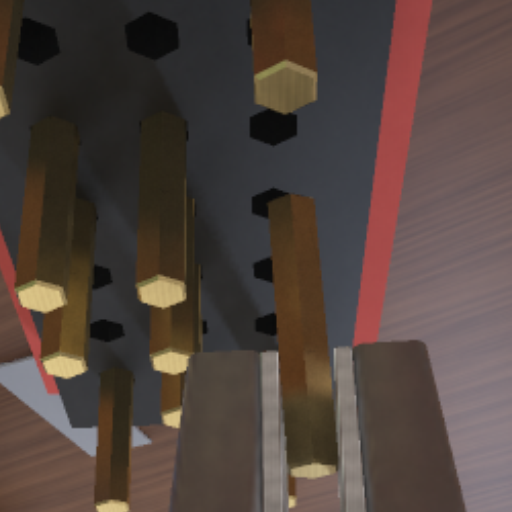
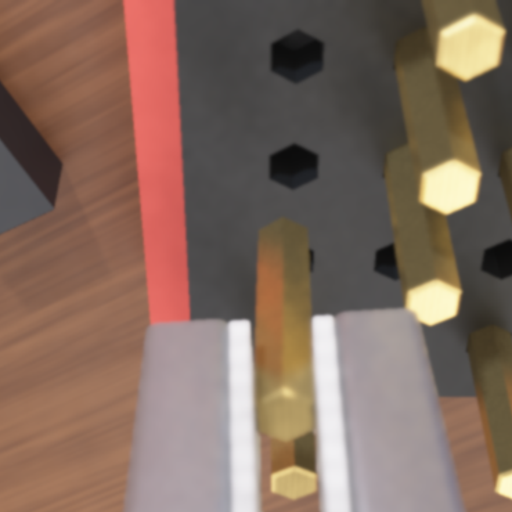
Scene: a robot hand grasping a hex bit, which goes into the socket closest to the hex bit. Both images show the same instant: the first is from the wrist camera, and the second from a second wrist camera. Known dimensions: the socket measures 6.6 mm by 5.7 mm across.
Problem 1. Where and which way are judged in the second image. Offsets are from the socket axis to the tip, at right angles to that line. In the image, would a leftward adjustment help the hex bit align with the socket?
No

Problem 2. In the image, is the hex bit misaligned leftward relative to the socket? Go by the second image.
Yes

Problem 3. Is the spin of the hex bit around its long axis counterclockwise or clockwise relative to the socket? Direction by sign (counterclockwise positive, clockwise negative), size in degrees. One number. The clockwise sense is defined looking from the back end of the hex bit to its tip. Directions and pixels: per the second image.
3

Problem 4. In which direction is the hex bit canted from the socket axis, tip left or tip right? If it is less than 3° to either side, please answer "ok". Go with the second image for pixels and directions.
ok

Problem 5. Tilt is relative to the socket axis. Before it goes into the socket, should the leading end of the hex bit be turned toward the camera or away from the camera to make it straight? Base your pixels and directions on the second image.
toward

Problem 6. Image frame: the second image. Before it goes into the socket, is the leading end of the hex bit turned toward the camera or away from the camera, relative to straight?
away

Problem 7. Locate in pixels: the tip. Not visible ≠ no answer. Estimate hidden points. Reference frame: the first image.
[291, 205]

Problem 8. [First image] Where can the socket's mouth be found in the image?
[273, 126]

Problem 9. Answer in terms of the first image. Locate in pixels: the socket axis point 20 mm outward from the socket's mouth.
[281, 258]

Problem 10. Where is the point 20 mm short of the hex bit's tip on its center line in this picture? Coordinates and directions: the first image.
[304, 367]

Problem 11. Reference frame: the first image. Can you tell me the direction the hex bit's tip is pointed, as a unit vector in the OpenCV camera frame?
[-0.05, -0.93, 0.36]

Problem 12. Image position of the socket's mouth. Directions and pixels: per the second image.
[293, 166]

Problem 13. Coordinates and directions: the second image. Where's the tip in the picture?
[283, 239]

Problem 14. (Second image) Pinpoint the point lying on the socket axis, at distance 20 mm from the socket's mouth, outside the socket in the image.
[299, 278]

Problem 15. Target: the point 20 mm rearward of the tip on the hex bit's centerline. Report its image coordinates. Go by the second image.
[284, 343]

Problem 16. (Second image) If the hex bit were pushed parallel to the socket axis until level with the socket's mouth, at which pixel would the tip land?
[281, 170]

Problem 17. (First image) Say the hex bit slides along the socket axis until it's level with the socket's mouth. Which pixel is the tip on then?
[285, 123]

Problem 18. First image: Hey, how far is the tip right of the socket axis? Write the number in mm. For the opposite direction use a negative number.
1.5

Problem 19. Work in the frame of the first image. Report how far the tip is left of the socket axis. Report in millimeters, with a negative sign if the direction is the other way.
-1.5

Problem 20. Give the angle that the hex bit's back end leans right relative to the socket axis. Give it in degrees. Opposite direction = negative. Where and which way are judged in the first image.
1

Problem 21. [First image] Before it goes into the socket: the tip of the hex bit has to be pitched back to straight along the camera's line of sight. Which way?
Away from the lens
